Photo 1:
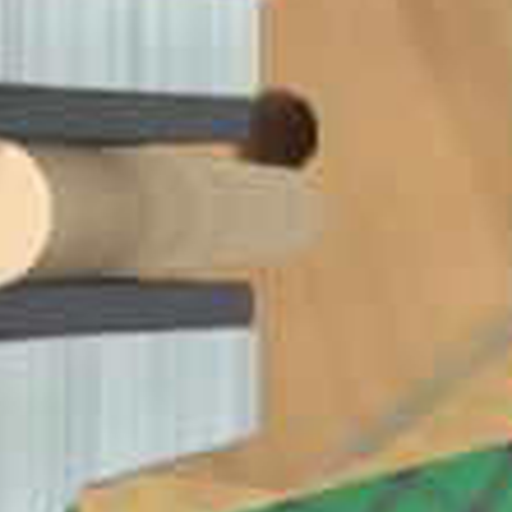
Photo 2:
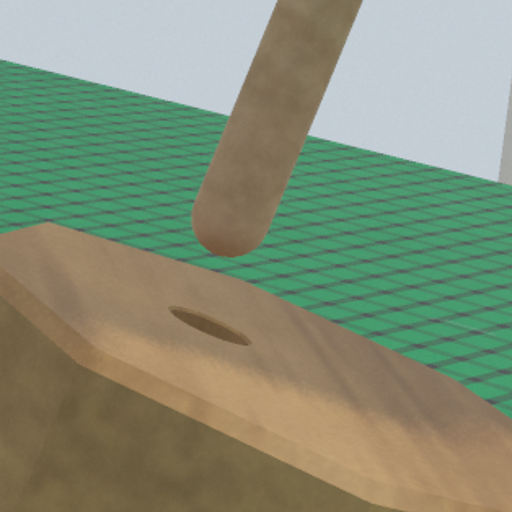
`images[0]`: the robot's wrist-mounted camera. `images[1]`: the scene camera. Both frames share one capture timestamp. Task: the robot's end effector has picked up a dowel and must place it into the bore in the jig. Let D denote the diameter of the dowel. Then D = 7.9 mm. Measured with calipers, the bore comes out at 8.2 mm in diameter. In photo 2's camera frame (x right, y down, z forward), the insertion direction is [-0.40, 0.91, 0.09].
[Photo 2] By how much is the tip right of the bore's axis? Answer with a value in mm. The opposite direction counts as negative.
-2.3
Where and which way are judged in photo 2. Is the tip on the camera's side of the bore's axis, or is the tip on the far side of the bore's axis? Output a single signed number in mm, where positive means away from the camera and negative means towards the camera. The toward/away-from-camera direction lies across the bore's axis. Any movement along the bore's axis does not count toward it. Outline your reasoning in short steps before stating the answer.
Photo 2: tip at [215, 253], bore at [210, 325]
Photo 1: tip at [288, 212], bore at [274, 132]
Let g be the gap along the axis, d the offset away from photo 2's camera, and s the offset to the right in photo 2
s ≈ -2.3 mm
In photo 2 it looks 6.8 mm out along the axis: 0.98 g + 0.19 d = 6.8
In photo 1 it looks 6.3 mm across the axis (down is positive): 0.93 d + 0.38 s = 6.3
Solving: g = 5.4 mm, d = 7.7 mm
=> 7.7
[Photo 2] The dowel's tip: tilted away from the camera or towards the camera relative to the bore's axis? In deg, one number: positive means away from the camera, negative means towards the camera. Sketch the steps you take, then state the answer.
If it were straight, the dowel would be seen about 81° from end-on
It's seen about 83° from end-on
Its back end leans 83 - 81 = 2° away from the camera, so its tip points towards the camera
=> -2
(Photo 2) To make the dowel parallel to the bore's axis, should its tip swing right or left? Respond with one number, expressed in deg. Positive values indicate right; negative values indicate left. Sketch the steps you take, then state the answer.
Tip at [215, 253]
20 mm back along its center line: [292, 68]
If it were straight, that would be at [296, 71]
The difference has a component of 4.7 px left
At about 10.06 px/mm, that's 4.7 / 10.06 = 0.5 mm
Its back end leans asin(0.5 / 20) = 1° that way, so its tip points right
=> -1
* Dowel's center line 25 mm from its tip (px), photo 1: [224, 212]
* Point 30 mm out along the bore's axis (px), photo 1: [186, 102]
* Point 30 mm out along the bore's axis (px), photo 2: [334, 42]
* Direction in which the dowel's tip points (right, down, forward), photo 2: [-0.38, 0.92, 0.04]
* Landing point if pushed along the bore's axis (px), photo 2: [194, 302]
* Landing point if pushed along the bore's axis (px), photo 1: [301, 214]
